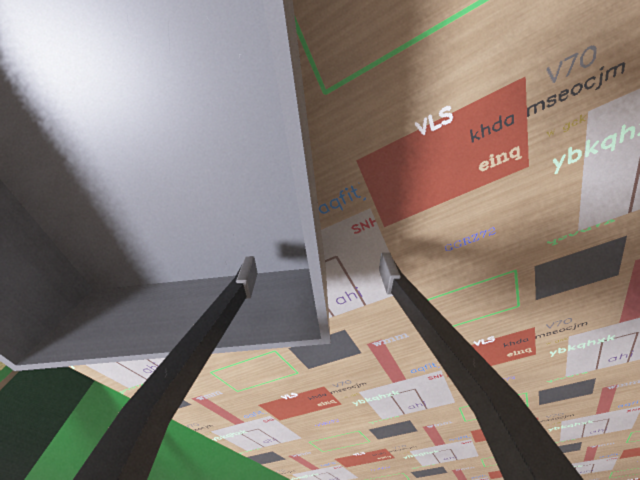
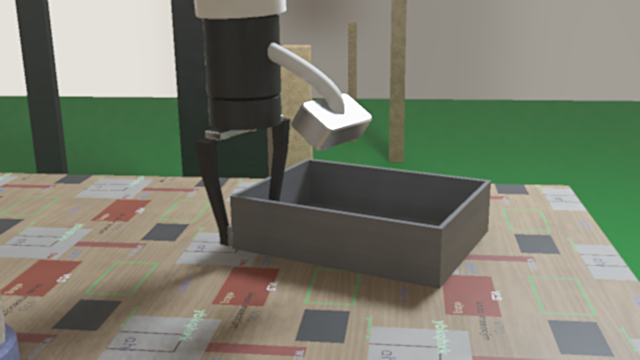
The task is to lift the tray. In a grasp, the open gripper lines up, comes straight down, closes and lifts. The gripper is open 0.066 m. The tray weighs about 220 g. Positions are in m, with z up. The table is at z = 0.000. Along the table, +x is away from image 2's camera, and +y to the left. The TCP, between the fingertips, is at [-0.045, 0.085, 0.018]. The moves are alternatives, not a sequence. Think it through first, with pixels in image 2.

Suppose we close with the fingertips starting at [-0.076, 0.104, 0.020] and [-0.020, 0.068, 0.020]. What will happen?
Open fingertips: [226, 243] and [269, 222]
Their height above the table: 0.020 m
Way in: clear.
The fingers overlap it by 0.034 m from their tips.
Width at the pads: 0.004 m
Once gripped, the pads press on it head-on.
Weight: about 220 g
Center of mass: [363, 223], 0.113 m horizontally from the middle of where it's gripped
The pads can hold that.
Answer: It's held firmly, and lifts cleanly.

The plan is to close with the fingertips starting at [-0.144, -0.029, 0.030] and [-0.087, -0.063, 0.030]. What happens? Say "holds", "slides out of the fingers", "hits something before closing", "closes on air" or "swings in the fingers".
Open fingertips: [379, 260] and [412, 235]
Their height above the table: 0.030 m
Way in: clear.
The fingers overlap it by 0.024 m from their tips.
Width at the pads: 0.004 m
Once gripped, the pads press on it head-on.
Weight: about 220 g
Center of mass: [363, 223], 0.098 m horizontally from the middle of where it's gripped
The pads can hold that.
Answer: holds
